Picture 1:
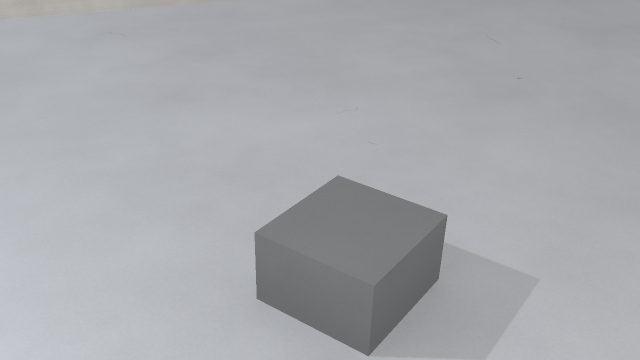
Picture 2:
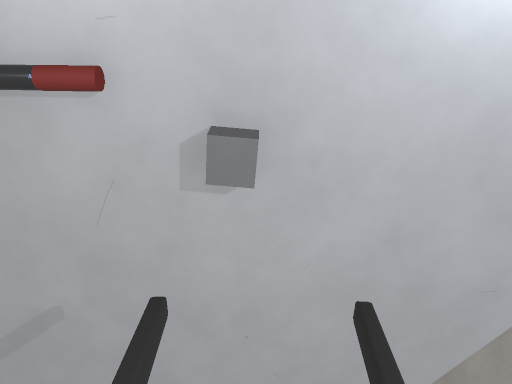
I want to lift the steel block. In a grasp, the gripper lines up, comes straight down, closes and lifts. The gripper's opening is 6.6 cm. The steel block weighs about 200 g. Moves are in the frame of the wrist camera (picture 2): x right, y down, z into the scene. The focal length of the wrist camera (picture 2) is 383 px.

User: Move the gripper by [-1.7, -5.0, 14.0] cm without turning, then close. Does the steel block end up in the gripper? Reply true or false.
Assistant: true
